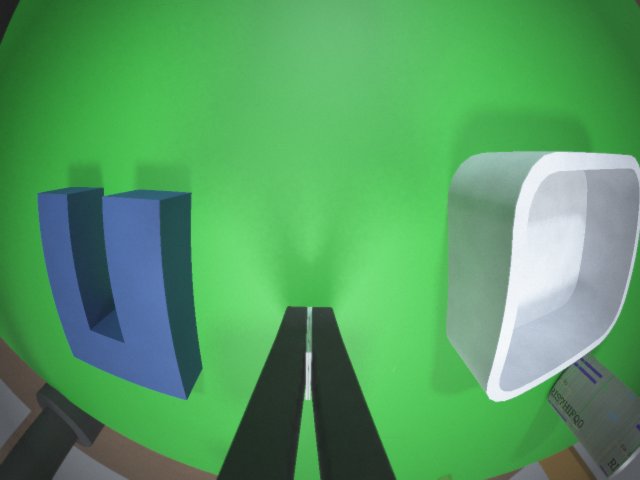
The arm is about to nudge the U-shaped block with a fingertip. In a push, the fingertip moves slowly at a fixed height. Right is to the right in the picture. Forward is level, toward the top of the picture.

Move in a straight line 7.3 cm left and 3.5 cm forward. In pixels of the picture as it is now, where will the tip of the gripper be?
(144, 253)

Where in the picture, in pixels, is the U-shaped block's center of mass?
(114, 297)

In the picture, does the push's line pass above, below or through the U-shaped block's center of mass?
Above it

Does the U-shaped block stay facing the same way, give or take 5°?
No.

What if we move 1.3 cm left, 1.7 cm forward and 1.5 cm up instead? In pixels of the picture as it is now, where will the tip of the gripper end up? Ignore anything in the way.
(270, 314)

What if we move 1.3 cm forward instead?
(308, 305)

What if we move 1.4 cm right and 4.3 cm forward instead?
(344, 232)

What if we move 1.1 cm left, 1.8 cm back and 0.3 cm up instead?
(287, 364)

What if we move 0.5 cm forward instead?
(309, 320)
